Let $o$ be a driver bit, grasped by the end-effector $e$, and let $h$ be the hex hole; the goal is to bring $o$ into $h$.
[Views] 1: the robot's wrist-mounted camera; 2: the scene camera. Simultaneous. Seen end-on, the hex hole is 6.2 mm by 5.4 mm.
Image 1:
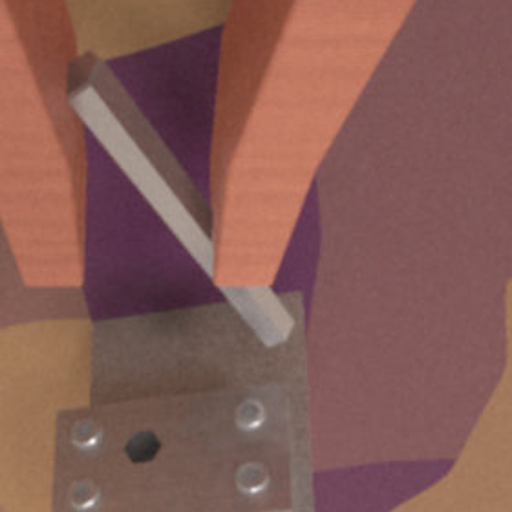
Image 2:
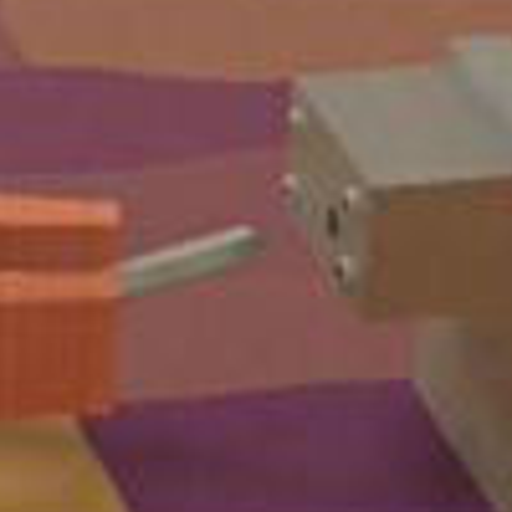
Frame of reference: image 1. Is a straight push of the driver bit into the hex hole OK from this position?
Not yet. Swing the driver bit's rear end 19° right and 5° closer to the camera, pivoting on its leading end. Move the driver bit 24 mm left and 9 mm closer to the camera. Then guide it straight in.
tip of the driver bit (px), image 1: (277, 330)
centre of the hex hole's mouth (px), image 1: (142, 447)
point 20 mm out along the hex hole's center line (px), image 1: (106, 371)
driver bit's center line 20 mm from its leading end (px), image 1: (211, 245)
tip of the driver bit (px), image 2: (250, 244)
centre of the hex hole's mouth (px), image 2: (333, 223)
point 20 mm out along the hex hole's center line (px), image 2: (194, 236)
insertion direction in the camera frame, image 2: [1.00, -0.10, 0.01]
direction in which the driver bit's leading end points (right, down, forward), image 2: [0.91, -0.27, 0.30]
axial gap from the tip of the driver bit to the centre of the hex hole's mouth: 5 mm
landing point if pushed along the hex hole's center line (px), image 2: (283, 241)
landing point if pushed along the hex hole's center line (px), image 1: (280, 351)
